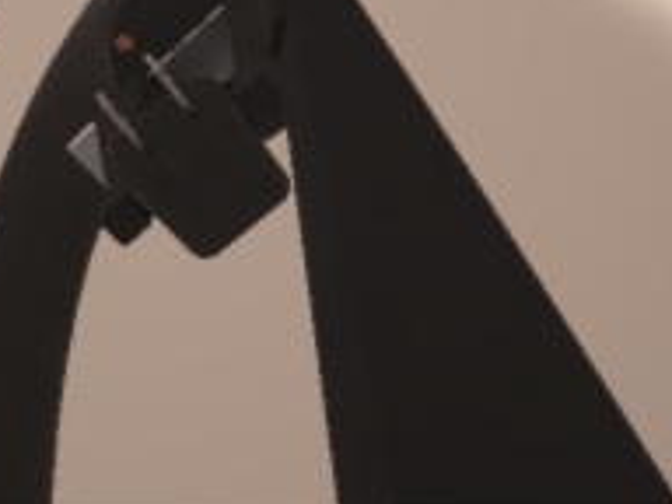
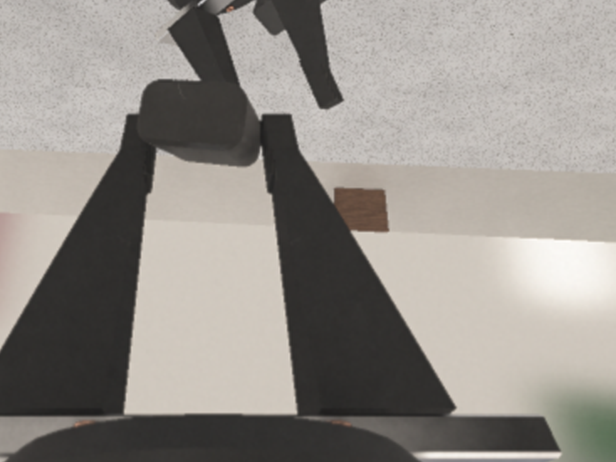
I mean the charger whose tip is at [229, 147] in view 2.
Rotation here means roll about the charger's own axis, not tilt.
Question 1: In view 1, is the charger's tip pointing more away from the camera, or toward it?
toward

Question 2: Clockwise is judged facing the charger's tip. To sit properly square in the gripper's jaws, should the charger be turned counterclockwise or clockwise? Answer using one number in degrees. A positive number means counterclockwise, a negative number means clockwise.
-8

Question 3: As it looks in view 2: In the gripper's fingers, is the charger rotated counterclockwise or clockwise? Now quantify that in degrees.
8° clockwise
